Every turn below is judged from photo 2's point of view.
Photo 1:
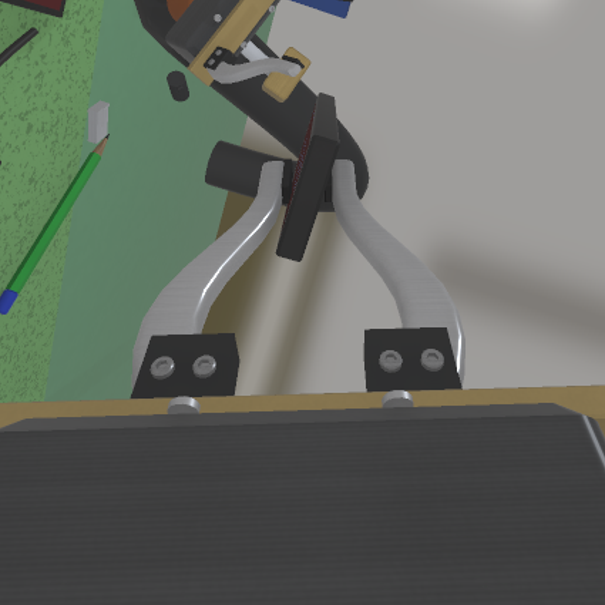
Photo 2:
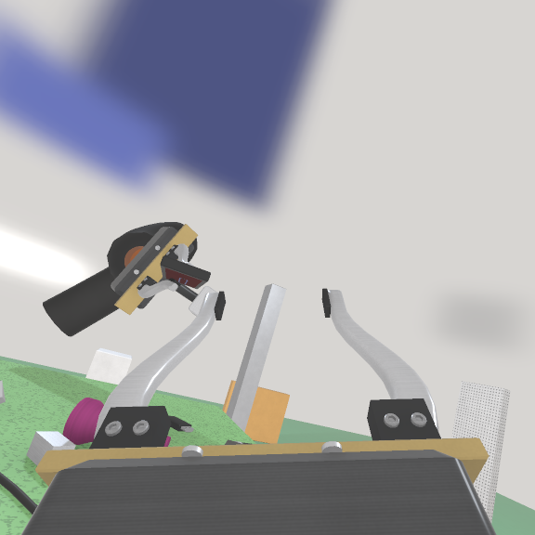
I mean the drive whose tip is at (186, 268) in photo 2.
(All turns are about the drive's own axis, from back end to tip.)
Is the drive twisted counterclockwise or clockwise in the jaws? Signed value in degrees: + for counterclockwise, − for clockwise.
19

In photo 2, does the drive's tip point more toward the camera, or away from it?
toward

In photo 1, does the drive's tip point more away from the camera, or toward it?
away
